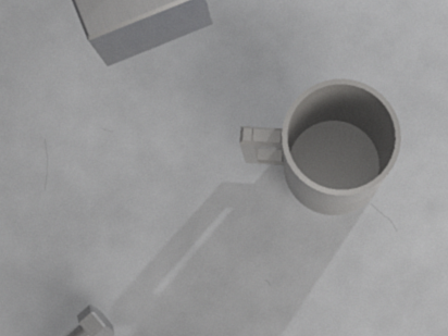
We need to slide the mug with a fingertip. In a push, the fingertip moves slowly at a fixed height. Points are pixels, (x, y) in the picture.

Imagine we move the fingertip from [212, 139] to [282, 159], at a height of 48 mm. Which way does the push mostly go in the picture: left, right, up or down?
right

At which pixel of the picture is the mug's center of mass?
[327, 153]

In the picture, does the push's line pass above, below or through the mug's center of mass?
Below it

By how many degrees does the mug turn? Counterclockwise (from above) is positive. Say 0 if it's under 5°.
19
